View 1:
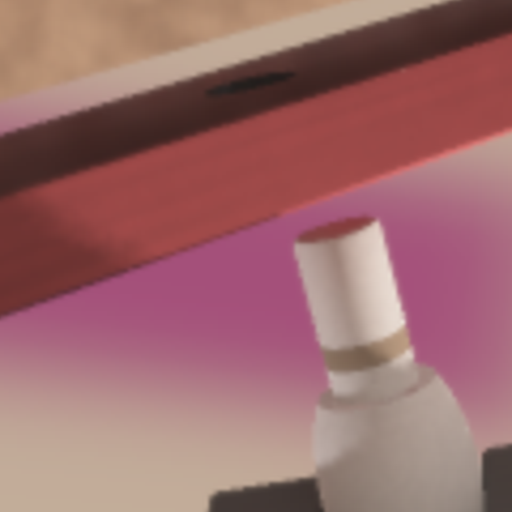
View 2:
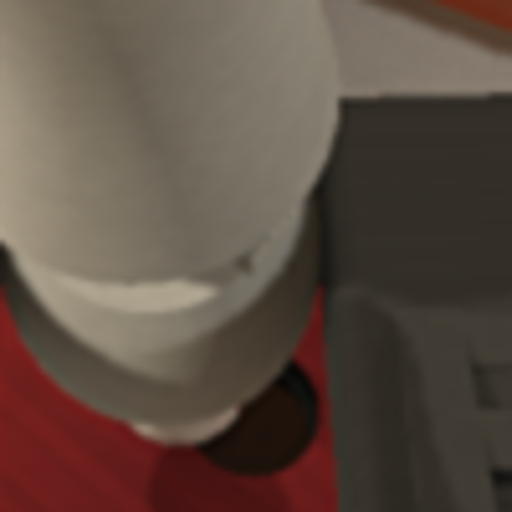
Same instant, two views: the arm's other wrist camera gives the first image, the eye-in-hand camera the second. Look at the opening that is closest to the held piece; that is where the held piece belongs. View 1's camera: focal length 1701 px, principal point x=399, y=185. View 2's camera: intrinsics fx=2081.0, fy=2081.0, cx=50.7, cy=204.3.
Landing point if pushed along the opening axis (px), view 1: x=320, y=163
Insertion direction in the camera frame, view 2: [0.05, 0.33, 0.94]
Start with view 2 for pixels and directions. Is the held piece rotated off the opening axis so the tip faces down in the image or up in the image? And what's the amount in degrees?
1° up
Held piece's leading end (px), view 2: x=178, y=378
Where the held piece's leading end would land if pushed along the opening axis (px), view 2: x=178, y=403
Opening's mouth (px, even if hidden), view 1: x=270, y=173
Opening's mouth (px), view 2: x=252, y=410
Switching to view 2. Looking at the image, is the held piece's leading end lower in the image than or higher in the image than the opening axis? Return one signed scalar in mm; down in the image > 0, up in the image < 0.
-0.4
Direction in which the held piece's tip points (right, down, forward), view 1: [-0.24, -0.95, -0.19]
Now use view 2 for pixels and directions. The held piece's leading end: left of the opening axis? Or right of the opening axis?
Left
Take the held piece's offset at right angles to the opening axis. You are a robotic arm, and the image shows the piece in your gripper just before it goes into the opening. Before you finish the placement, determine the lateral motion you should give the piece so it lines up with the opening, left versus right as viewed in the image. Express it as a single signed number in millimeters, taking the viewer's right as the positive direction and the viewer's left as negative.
+3.8 mm
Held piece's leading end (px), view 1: x=335, y=229
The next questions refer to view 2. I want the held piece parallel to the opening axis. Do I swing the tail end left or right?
Right
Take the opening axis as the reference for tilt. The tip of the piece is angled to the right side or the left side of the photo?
It is angled to the right side.
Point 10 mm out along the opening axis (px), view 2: x=259, y=360
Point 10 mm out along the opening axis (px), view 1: x=299, y=297
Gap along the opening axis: 5.3 mm
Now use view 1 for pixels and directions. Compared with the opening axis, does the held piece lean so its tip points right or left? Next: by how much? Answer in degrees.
2° left
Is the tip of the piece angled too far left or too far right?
Too far left
